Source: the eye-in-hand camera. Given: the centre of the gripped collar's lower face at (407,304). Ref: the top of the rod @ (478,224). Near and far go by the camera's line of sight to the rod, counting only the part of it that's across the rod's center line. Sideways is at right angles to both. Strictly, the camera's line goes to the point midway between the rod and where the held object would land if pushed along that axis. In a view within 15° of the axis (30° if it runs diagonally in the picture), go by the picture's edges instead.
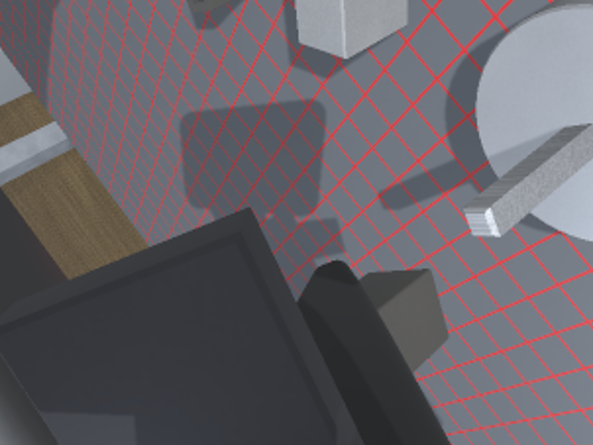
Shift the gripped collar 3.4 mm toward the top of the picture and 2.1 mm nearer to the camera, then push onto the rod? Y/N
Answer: No. Swing the gripped collar's rear end 17° further from the camera, pivoting on its leading end. Then make that move, and guide it straight on.
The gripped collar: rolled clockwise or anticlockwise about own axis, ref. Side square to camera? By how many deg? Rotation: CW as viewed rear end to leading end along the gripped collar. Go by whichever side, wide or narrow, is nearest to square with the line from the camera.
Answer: Clockwise, 32°
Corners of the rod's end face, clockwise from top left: (465,213), (484,213), (492,235), (472,234)
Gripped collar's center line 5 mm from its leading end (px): (395,315)
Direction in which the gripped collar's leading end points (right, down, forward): [0.64, -0.37, 0.67]
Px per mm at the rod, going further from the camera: 3.2
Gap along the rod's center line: 25.5 mm
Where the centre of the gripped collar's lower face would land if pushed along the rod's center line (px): (483,240)
